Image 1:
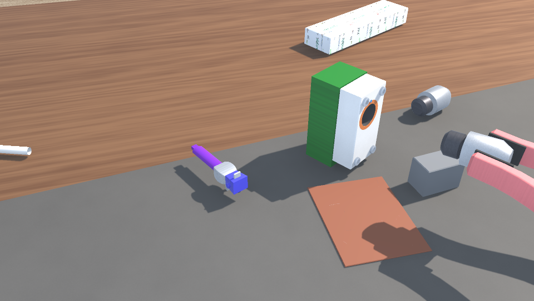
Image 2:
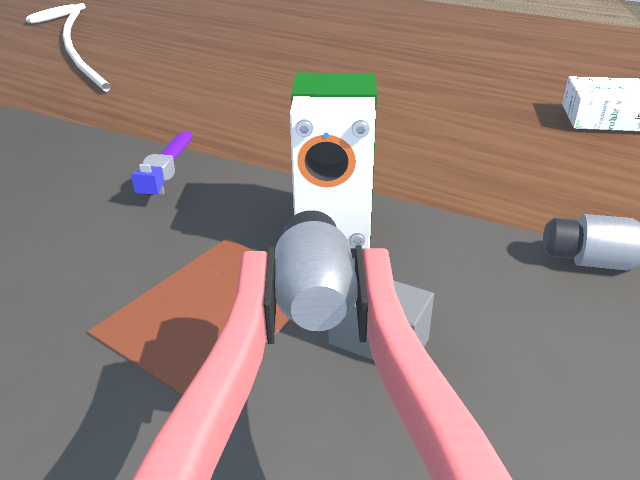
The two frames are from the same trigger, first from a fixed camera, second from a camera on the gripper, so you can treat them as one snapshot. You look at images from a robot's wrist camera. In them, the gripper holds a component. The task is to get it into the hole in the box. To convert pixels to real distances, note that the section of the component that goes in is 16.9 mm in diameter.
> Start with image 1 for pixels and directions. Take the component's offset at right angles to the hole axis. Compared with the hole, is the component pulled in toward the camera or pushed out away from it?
Pulled in
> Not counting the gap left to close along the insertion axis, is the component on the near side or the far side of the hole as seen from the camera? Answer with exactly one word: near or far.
near
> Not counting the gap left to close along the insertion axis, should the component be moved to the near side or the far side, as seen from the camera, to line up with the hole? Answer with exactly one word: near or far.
far
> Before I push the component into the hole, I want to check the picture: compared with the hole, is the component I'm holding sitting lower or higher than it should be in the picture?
higher
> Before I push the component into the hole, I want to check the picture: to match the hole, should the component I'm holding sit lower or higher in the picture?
lower
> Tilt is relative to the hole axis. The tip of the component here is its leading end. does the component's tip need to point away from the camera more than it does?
yes
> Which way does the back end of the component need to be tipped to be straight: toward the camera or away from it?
The back end needs to be tipped toward the camera.
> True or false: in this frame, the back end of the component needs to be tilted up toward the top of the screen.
False
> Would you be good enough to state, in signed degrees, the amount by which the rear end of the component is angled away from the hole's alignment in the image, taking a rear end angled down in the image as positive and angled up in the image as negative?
-7°
